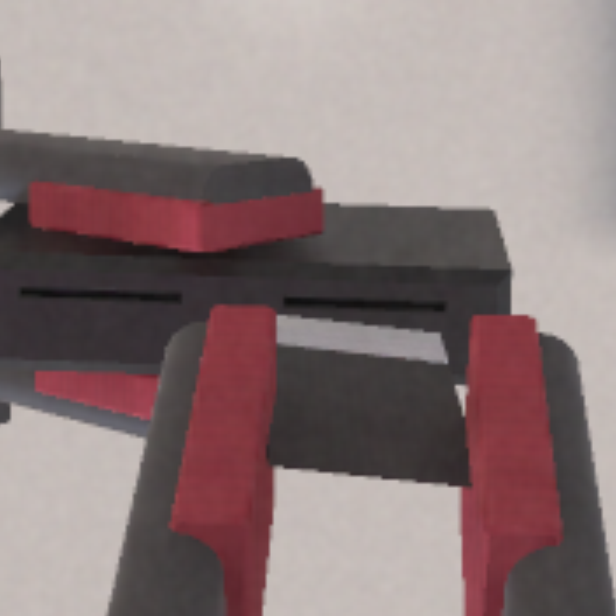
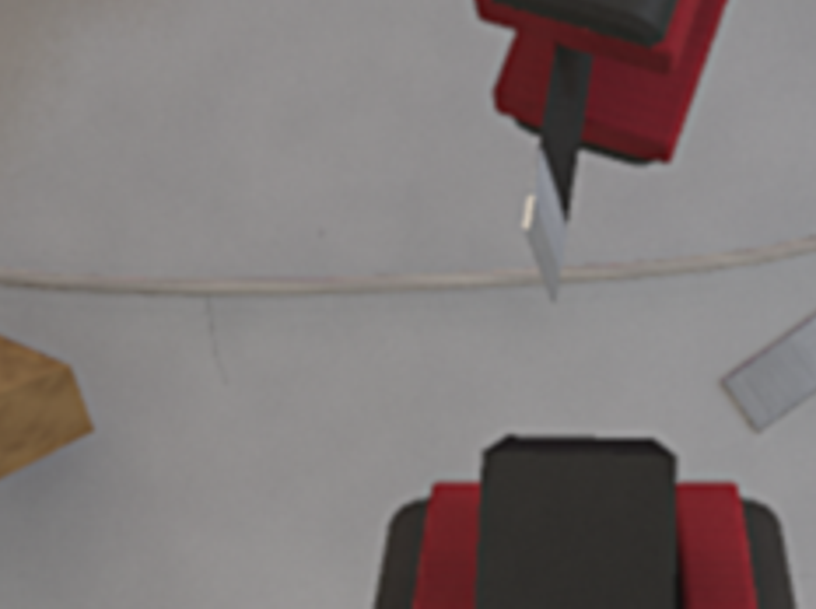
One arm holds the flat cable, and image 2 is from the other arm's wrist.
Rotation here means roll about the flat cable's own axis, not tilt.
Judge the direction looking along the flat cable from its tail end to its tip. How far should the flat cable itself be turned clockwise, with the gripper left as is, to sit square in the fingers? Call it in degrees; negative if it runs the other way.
-6

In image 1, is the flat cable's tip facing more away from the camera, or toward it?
Away
